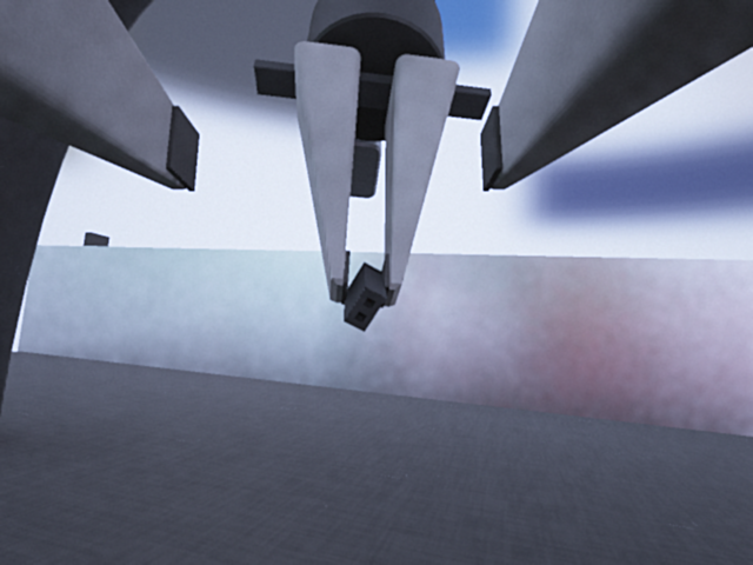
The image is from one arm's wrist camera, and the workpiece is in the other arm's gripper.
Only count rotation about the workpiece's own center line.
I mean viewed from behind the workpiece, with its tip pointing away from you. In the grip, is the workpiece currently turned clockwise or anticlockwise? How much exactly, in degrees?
24.8 degrees anticlockwise
